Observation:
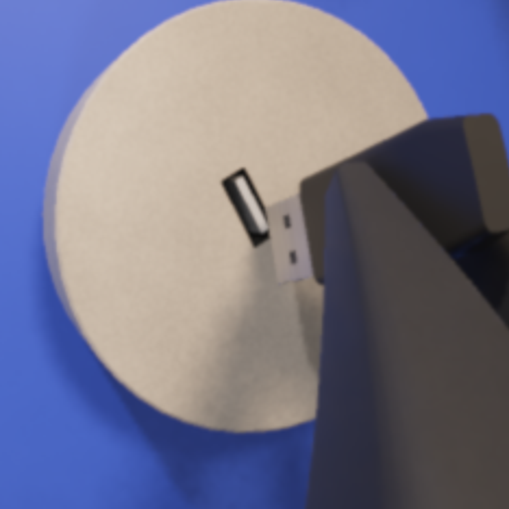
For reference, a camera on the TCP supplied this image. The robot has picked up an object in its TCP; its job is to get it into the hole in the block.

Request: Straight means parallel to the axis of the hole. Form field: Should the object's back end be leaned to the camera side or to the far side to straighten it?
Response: The back end should be leaned 5.6° to the camera side.
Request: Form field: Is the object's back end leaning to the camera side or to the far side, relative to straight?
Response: The back end leans 5.6° to the far side.
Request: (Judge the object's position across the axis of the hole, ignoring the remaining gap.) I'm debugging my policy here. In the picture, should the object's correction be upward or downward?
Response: Upward
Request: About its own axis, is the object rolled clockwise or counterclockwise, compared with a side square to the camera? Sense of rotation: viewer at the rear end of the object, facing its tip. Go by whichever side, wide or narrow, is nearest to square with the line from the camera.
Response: Clockwise
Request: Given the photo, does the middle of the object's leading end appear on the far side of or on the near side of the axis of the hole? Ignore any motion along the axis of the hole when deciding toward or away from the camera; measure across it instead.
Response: Far side
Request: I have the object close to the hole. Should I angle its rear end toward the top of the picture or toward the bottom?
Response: Bottom
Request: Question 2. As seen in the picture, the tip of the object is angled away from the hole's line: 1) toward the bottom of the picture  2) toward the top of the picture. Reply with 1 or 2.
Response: 1
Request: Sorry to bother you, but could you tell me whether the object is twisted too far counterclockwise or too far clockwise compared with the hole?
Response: Clockwise
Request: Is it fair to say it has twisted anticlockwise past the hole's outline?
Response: No
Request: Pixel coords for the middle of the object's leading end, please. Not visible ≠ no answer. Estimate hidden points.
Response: (283, 243)
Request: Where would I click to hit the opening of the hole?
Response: (249, 207)
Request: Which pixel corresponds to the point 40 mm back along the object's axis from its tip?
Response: (464, 181)
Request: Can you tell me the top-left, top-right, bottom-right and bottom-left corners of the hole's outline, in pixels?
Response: (219, 181), (244, 165), (278, 233), (254, 249)
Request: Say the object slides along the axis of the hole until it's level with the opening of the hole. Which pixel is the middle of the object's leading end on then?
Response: (266, 241)
